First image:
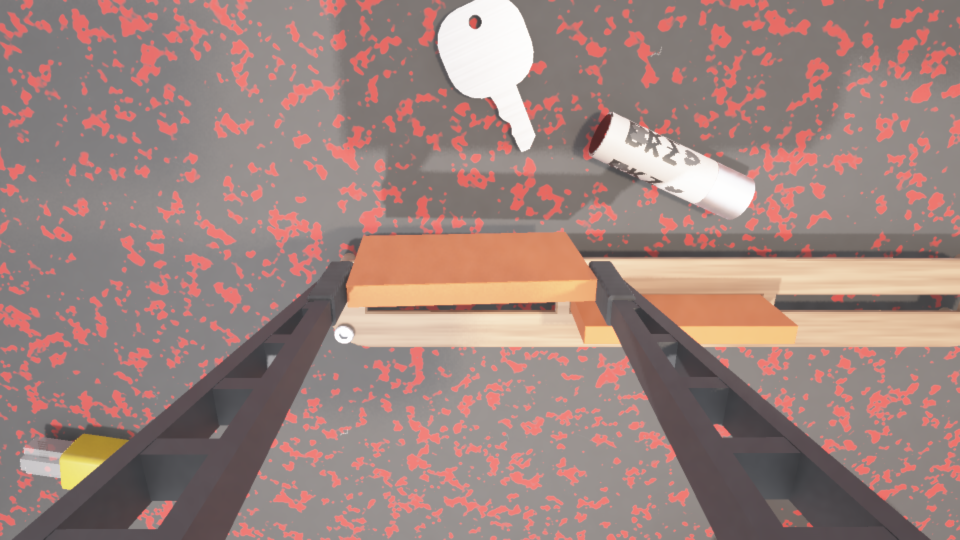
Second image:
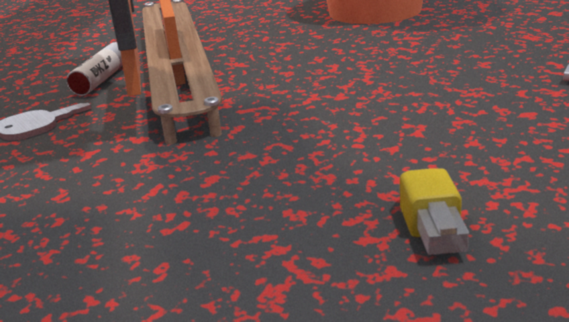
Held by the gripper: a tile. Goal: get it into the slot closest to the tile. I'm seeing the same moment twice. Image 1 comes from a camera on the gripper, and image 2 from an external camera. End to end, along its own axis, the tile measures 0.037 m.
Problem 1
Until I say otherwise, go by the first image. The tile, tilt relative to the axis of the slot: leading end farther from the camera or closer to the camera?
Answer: Closer
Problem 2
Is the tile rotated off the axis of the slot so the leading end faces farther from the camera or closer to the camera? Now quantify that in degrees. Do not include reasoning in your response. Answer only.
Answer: 2 degrees closer
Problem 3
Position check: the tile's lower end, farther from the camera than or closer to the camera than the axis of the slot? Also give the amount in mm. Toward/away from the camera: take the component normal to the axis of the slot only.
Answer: 22 mm closer
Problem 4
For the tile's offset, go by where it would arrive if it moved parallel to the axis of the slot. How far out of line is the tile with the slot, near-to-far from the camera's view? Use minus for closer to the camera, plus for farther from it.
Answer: -22 mm
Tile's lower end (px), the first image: (465, 242)
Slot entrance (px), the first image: (461, 303)
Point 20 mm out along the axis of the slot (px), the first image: (460, 331)
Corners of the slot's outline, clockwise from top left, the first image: (365, 294), (556, 294), (555, 312), (366, 312)
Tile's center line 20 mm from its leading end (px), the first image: (469, 267)
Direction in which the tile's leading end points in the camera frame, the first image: [-0.07, -0.37, 0.93]
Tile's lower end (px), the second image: (134, 77)
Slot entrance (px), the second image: (181, 79)
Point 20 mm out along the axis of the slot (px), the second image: (174, 39)
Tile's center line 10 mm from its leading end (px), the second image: (130, 57)
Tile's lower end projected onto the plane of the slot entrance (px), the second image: (135, 85)
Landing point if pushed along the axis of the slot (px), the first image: (465, 239)
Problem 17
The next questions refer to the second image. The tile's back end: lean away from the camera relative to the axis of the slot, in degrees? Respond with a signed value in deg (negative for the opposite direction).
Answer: 4
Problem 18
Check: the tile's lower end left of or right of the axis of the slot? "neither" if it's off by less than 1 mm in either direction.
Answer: Left
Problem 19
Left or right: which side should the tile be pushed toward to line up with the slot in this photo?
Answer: right
